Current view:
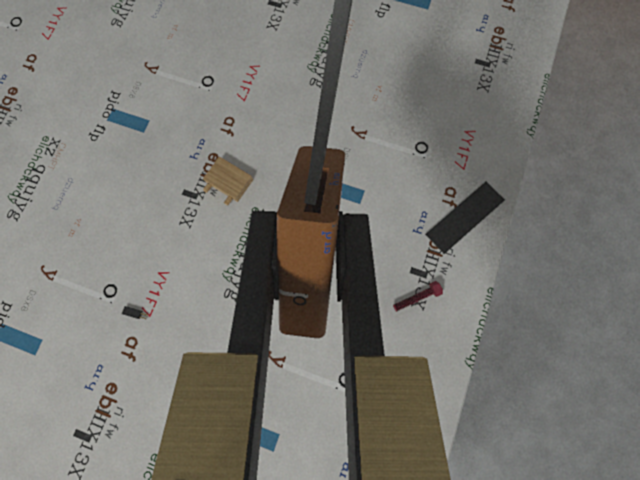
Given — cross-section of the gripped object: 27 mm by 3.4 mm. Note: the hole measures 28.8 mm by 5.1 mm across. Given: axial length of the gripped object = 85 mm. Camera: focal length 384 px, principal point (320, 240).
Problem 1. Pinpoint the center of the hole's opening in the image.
(317, 188)

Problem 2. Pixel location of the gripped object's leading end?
(314, 181)

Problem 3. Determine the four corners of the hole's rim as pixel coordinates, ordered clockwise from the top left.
(314, 167), (328, 168), (320, 213), (303, 211)

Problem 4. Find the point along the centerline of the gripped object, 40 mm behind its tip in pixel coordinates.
(336, 47)

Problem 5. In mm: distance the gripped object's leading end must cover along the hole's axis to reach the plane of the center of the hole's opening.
4.5 mm

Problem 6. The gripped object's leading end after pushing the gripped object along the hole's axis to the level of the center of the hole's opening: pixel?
(314, 193)

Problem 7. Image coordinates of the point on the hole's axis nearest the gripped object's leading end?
(318, 176)

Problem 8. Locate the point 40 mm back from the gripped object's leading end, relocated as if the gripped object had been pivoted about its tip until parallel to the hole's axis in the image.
(322, 45)

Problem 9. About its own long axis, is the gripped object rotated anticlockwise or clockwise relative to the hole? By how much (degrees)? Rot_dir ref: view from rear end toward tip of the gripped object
0°

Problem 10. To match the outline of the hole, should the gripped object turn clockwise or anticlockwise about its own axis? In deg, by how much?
0°

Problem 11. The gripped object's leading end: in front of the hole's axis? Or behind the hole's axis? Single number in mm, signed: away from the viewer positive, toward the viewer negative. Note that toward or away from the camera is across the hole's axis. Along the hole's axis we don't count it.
-3.3

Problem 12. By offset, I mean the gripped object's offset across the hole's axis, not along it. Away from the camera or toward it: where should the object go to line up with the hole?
Away from it

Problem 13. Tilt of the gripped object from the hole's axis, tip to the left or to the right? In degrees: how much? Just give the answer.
left, 5°

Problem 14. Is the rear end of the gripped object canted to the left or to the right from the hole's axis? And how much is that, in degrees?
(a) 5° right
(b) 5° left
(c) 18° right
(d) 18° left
a

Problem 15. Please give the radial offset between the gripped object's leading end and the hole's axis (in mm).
3.4 mm
